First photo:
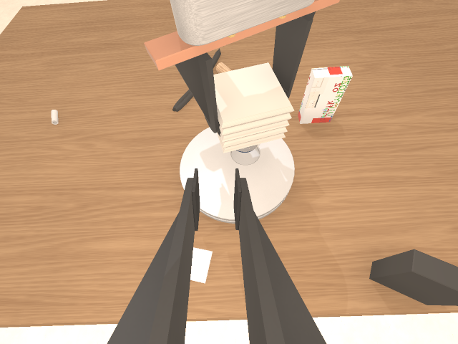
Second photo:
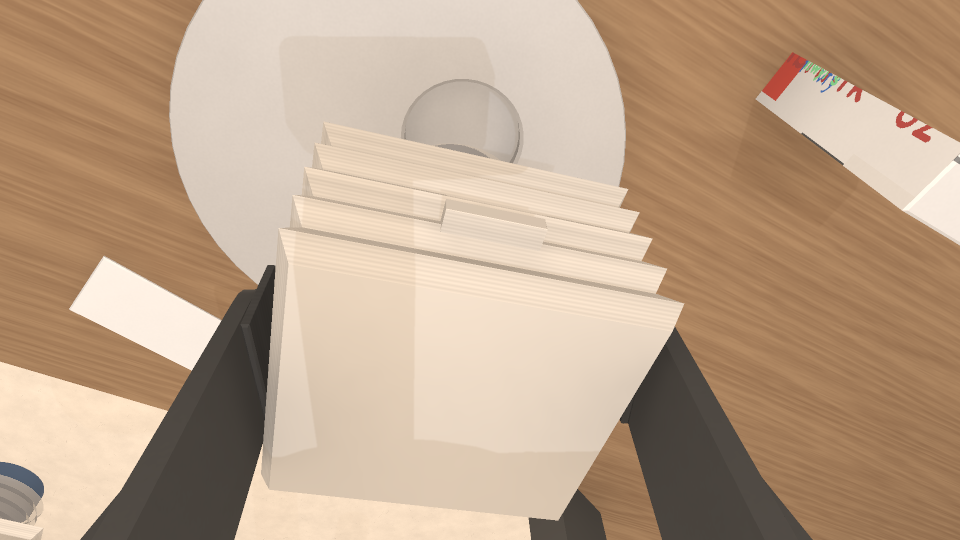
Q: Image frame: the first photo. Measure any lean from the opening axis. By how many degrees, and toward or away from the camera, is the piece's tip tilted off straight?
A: 2 degrees, away from the camera.

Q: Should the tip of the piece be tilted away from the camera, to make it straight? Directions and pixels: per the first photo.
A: No

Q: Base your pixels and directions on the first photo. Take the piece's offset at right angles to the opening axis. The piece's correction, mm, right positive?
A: 1 mm

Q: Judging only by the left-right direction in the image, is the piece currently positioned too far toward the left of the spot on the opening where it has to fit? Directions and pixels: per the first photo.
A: Yes

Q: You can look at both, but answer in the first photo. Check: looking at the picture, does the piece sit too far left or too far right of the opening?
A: Too far left

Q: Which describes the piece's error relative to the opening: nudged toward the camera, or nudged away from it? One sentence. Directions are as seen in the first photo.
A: It's nudged toward the camera.
